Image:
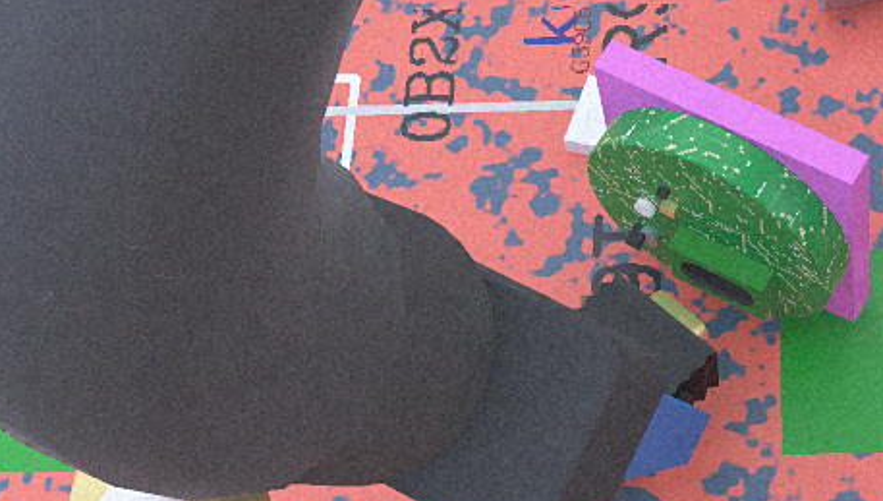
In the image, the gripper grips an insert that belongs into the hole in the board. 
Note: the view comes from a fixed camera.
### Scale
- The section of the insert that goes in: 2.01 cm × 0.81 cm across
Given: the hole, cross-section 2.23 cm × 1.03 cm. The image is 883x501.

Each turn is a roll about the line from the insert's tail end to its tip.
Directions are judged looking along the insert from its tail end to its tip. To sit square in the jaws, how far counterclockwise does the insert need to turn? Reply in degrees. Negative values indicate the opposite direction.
1
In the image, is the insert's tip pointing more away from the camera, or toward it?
Away
